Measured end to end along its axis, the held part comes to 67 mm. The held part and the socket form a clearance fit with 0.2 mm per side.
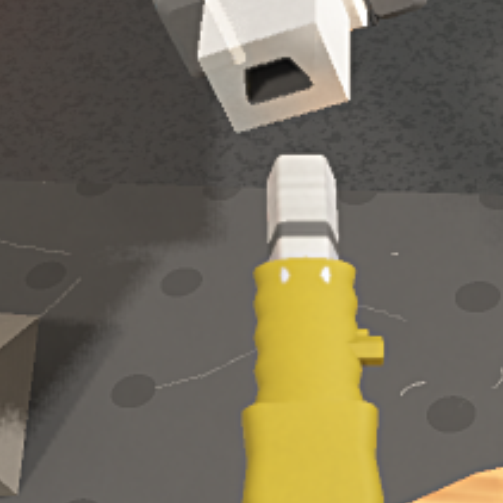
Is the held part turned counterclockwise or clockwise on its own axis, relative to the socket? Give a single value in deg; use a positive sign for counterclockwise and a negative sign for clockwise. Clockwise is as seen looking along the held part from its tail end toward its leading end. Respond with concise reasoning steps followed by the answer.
Across its leading end, its midline runs from (266, 169) to (334, 168)
Matched to the socket, that would run from (269, 177) to (332, 159)
So it's rolled about 21° clockwise
Answer: -21
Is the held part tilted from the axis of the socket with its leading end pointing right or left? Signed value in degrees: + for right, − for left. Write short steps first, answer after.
Leading end at (301, 168)
30 mm back along its center line: (310, 435)
If it were straight, that would be at (289, 410)
The difference has a component of 22.7 px right
At about 12.15 px/mm, that's 22.7 / 12.15 = 1.9 mm
Its tail end leans asin(1.9 / 30) = 4° that way, so its leading end points left
Answer: -4
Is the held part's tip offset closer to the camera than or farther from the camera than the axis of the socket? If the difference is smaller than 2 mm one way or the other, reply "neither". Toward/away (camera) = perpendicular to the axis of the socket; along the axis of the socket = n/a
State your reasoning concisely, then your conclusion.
Leading end at (301, 168), socket at (274, 79)
Gap along the axis ≈ 8.9 mm
Pushed straight in, it lands at (303, 110)
Its miss has a component of 28.7 px farther from the camera
Scale that way ≈ 8.4 px/mm
Offset = 28.7 / 8.4 = 3.4 mm
Answer: Farther
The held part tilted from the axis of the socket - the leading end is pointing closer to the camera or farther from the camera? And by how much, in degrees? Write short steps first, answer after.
If it were straight, the held part would be seen about 40° from end-on
It's seen about 46° from end-on
Its tail end leans 46 - 40 = 6° farther from the camera, so its leading end points closer to the camera
Answer: Closer, 6 degrees
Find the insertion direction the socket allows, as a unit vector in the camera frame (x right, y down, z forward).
[0.01, -0.79, 0.61]
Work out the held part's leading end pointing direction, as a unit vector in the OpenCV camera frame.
[-0.04, -0.85, 0.52]
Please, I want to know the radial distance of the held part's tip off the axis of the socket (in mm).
4.6 mm
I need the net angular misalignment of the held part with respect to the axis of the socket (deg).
7 degrees
